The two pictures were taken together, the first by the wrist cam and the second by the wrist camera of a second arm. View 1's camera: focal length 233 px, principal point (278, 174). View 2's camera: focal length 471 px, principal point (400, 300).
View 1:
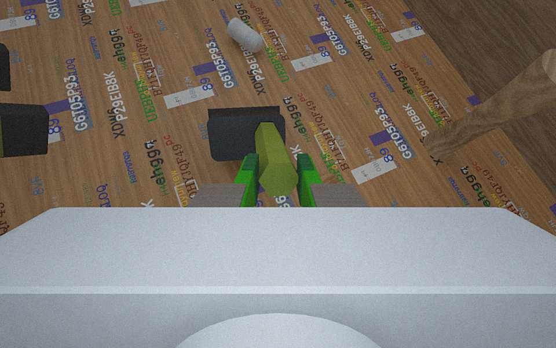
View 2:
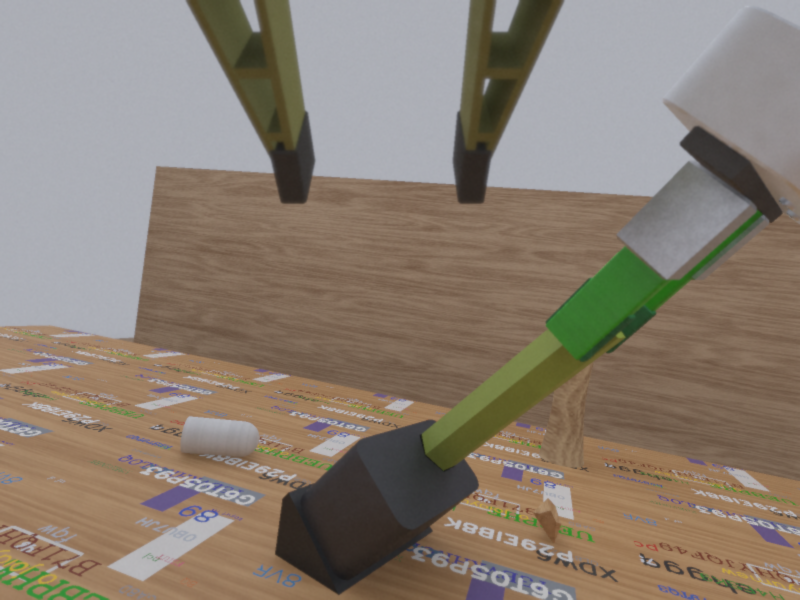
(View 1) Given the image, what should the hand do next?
Swing the held part's back end 3 degrees to the right and 3 degrees toward the top of the picture, pivoting on its tip. Then slide it straight in.
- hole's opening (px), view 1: (266, 132)
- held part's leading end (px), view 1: (266, 132)
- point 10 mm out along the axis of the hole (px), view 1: (268, 134)
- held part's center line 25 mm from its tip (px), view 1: (268, 140)
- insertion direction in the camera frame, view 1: [-0.17, -0.37, 0.92]
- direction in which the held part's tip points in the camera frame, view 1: [-0.11, -0.41, 0.91]
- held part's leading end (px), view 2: (438, 449)
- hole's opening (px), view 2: (437, 450)
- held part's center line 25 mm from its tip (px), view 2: (471, 423)
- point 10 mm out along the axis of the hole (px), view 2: (450, 439)
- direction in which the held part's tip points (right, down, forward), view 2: [-0.62, 0.66, 0.44]
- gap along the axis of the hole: 1.0 mm
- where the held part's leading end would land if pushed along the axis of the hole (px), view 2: (437, 450)
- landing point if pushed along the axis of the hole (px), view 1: (266, 132)
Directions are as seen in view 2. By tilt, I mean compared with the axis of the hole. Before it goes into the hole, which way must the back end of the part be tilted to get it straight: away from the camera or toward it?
The back end must be tilted 4° away from the camera.
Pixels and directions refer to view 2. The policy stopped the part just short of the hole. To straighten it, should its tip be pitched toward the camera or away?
Its tip should be pitched toward the camera.
